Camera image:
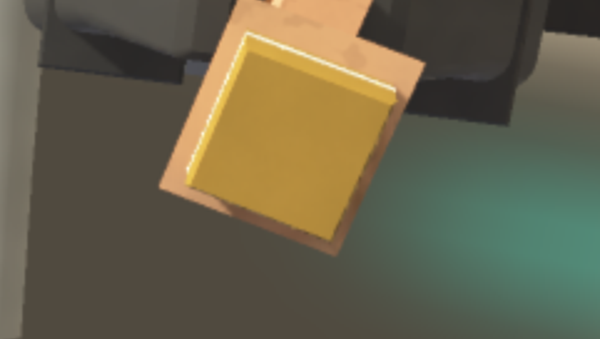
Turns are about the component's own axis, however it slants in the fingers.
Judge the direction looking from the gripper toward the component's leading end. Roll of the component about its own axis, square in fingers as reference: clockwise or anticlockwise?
Anticlockwise

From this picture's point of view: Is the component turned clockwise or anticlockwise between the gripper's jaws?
Clockwise

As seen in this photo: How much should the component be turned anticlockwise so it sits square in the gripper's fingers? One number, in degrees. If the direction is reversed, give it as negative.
14
